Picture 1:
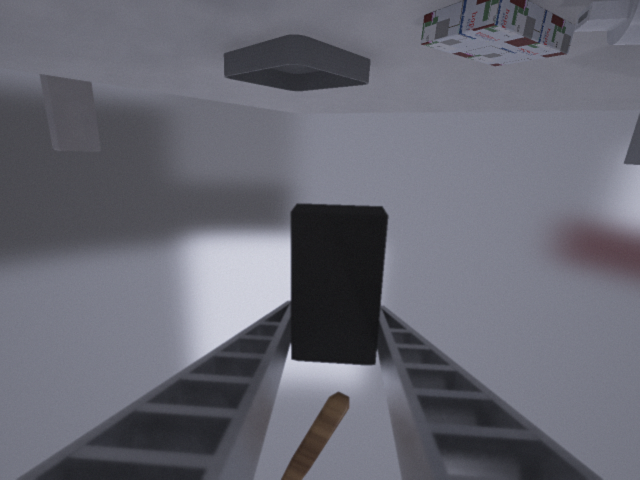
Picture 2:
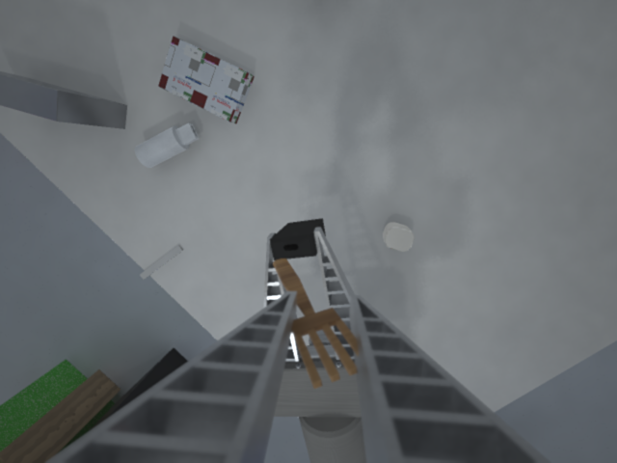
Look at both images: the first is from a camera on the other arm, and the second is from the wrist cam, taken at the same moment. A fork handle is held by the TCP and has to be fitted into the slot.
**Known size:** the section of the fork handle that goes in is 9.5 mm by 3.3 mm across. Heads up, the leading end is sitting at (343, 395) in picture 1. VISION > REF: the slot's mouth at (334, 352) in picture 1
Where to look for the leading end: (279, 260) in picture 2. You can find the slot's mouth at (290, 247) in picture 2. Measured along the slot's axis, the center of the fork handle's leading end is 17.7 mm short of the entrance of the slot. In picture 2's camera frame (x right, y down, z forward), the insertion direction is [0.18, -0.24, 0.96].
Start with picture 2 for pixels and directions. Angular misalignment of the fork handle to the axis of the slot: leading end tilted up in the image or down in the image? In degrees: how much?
Down, 4 degrees
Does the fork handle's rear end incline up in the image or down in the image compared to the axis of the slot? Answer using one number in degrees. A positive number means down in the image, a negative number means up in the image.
-4
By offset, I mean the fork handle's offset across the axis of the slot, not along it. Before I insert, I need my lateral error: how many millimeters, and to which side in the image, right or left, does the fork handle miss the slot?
4 mm, left
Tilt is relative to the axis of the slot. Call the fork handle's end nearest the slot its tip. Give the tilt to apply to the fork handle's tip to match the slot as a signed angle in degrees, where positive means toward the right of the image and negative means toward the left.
+24°
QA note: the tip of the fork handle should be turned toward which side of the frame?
Right
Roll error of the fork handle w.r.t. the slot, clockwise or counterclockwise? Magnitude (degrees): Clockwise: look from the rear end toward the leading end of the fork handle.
Counterclockwise, 2 degrees
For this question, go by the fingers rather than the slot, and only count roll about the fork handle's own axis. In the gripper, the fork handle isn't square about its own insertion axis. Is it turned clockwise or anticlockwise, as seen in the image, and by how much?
anticlockwise, 14°
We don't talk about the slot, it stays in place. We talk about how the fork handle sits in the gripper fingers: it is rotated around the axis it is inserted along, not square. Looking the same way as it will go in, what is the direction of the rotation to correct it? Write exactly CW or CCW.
CW
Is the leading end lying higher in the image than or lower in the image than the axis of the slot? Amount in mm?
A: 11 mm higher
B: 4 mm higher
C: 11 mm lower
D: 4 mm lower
D
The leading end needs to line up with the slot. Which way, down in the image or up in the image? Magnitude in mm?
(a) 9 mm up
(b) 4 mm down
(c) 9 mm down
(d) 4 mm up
d
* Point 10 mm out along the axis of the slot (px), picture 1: (333, 373)
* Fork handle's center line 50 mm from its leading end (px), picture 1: (293, 475)
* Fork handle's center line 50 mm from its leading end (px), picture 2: (294, 286)
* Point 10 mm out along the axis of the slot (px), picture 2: (287, 251)
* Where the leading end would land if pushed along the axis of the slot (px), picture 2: (285, 252)
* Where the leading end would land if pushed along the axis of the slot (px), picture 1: (345, 358)
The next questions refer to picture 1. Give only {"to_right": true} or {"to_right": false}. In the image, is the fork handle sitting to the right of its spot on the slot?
{"to_right": true}
